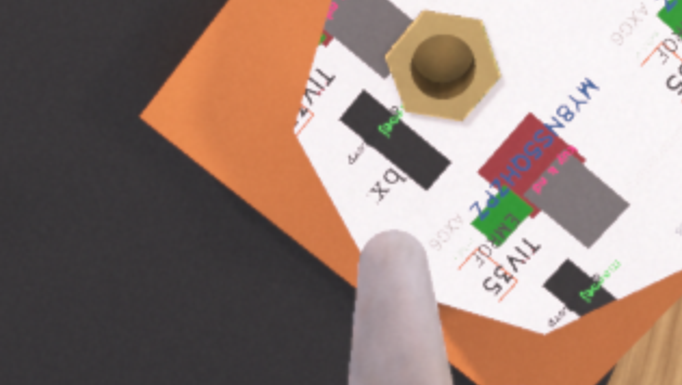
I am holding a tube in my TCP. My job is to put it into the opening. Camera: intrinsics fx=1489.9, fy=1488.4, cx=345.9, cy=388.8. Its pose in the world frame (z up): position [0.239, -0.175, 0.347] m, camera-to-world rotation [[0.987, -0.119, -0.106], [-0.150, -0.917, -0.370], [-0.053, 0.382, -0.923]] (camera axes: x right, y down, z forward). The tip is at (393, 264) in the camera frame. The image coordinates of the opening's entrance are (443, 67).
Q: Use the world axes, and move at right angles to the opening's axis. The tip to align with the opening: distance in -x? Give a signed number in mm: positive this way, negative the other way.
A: -12.1
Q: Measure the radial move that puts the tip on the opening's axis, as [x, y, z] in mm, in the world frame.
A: [12.1, 24.6, 0.0]
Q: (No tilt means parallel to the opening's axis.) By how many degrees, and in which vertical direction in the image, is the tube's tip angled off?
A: 8° down
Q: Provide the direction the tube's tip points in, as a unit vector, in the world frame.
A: [-0.05, -0.14, -0.99]
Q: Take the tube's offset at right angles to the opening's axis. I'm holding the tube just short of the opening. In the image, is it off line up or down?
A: down
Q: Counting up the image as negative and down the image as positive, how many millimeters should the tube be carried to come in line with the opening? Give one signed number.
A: -26.2 mm
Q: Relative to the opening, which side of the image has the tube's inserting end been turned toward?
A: Left
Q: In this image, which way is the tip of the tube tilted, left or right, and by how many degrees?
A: Left, 2 degrees
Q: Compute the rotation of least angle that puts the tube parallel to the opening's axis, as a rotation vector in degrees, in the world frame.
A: [8, -3, 0]
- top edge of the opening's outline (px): (443, 34)
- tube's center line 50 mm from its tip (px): (396, 320)
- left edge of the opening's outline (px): (410, 66)
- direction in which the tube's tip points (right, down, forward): [0.02, -0.24, 0.97]
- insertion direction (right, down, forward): [0.05, -0.38, 0.92]
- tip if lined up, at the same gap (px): (444, 115)
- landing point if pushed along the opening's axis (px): (398, 196)
